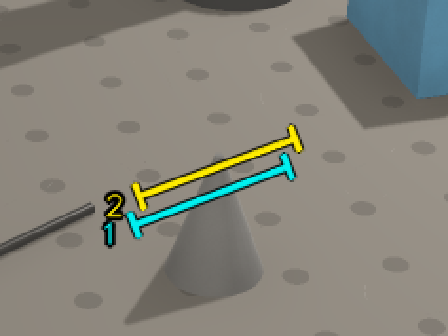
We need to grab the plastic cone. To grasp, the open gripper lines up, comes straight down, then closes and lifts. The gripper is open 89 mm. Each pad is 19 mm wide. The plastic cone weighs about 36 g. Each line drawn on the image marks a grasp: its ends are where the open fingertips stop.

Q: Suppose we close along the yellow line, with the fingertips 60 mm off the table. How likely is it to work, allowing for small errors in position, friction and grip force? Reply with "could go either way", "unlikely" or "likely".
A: likely
